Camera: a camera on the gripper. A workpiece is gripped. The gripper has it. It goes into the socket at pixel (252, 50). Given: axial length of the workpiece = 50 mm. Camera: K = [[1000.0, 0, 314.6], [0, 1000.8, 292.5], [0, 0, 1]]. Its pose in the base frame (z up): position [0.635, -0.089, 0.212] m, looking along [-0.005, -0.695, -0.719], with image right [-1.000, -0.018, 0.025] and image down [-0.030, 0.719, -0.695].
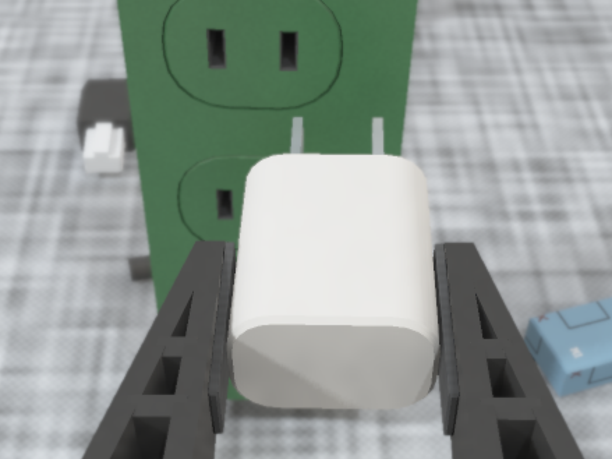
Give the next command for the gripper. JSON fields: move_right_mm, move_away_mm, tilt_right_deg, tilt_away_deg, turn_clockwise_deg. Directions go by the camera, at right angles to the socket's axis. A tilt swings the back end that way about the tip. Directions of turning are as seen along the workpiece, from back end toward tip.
{"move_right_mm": -15.1, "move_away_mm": 0.0, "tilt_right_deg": 1, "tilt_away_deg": 0, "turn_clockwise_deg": 2}

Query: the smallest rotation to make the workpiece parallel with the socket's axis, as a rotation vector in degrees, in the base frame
[0, 0, 1]

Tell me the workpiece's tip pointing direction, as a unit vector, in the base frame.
[-0.01, -1.00, -0.01]

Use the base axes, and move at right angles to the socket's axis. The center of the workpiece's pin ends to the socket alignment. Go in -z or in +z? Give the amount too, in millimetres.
+z, 0.6 mm

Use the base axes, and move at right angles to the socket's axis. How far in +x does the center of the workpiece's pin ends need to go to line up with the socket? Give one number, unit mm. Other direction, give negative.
15.1
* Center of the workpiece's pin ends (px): (337, 132)
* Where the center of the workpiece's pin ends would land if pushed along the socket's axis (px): (338, 55)
